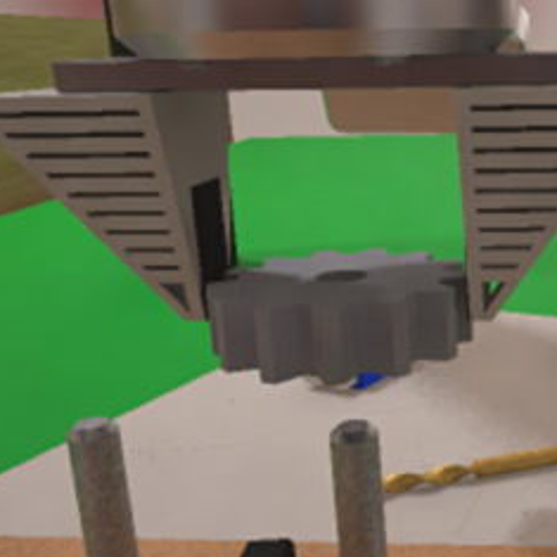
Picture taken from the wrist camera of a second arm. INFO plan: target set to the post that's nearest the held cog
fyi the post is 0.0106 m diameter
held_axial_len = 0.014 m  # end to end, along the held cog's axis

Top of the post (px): (353,425)
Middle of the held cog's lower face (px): (346,341)
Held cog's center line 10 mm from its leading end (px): (343,294)
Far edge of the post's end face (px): (352,419)
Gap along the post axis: 19.2 mm
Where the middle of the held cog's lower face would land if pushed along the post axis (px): (353,425)
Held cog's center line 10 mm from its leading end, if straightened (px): (343,295)

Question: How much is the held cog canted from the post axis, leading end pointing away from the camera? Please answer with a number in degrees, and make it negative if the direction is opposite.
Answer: -1

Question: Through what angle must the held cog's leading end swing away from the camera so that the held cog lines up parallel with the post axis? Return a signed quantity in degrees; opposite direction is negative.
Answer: 1

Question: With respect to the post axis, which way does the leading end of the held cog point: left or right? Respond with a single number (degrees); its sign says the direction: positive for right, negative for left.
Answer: 0

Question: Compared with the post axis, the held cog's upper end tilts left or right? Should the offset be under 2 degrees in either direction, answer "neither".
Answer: neither
